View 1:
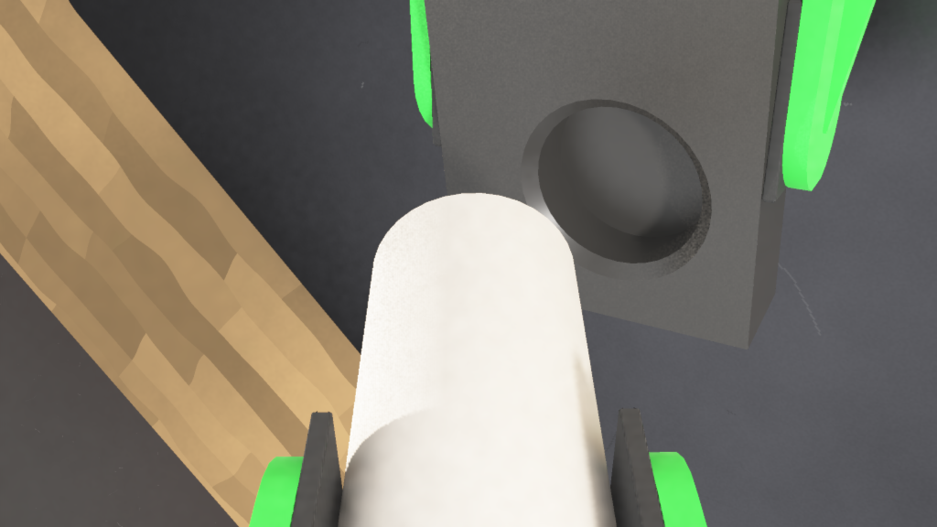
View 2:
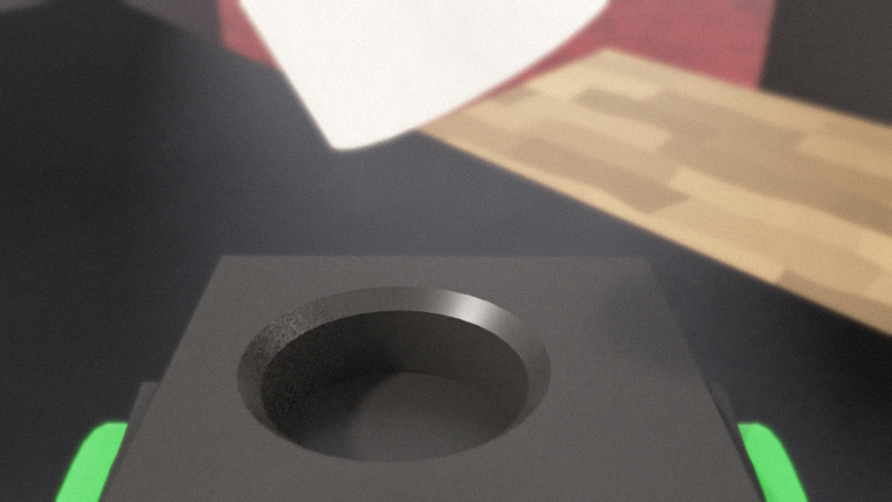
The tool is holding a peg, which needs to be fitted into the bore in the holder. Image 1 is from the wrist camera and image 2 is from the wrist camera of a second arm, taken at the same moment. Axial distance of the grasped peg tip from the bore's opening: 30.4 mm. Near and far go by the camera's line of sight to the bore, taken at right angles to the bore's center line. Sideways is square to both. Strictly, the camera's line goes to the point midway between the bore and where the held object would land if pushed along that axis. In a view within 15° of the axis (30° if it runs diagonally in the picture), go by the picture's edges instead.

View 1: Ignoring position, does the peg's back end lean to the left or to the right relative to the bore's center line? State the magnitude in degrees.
25 deg right
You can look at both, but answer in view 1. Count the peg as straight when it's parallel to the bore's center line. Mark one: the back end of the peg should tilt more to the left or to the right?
left
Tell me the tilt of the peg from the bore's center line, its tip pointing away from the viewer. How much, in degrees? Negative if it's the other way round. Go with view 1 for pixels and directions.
17
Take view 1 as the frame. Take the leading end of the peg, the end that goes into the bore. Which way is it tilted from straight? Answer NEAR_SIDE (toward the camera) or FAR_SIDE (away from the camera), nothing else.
FAR_SIDE
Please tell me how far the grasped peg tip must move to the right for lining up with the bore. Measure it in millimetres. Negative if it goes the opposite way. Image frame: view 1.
6.5
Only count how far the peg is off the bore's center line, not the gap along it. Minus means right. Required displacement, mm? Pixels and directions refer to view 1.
-6.5 mm
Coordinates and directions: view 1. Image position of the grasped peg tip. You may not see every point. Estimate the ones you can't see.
[473, 279]
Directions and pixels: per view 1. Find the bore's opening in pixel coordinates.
[611, 194]
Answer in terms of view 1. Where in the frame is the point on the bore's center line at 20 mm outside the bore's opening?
[554, 262]
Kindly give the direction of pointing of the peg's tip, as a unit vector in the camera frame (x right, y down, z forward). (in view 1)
[0.00, -0.58, 0.81]
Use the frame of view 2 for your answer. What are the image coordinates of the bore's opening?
[395, 360]
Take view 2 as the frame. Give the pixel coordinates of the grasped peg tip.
[467, 59]
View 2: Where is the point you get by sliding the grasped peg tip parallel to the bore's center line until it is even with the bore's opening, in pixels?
[461, 373]
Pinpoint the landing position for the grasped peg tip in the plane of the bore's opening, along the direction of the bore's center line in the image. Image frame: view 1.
[571, 174]
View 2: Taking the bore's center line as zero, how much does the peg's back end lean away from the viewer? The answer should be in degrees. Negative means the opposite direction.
3
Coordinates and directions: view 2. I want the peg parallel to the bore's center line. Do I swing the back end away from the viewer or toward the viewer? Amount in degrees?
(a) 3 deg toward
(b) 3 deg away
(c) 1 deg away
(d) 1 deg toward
a
